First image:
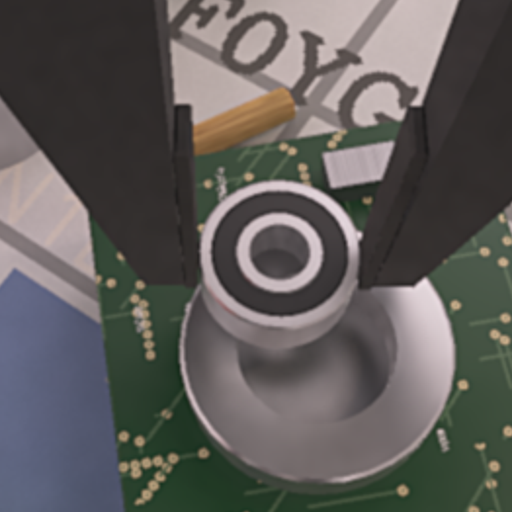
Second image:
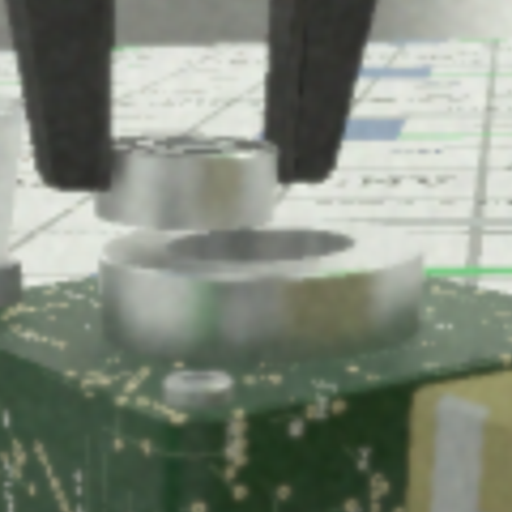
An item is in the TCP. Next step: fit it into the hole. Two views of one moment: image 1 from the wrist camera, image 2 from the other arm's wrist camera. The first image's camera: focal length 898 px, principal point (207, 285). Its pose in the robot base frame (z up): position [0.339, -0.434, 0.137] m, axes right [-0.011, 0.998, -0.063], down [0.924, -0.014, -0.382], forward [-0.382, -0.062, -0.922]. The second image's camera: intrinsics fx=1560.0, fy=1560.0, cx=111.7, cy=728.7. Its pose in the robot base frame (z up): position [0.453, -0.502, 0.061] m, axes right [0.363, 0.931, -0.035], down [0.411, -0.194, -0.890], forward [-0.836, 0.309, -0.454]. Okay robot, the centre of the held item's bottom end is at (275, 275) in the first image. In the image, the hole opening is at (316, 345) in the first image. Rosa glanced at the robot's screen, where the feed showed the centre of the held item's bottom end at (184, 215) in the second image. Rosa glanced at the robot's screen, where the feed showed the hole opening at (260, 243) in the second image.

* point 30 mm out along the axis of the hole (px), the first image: (332, 240)
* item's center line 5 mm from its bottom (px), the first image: (278, 259)
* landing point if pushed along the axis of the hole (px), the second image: (184, 236)
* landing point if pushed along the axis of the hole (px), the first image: (275, 281)
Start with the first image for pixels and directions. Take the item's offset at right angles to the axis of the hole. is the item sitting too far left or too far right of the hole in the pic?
too far left
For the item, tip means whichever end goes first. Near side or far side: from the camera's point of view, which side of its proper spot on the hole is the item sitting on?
Far side
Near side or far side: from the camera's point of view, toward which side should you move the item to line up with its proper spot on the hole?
Near side
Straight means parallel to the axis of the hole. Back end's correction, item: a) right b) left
b
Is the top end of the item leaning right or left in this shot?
Right.
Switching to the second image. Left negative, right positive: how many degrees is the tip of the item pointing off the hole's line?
-3°
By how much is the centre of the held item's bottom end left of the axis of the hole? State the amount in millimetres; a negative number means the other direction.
7.9
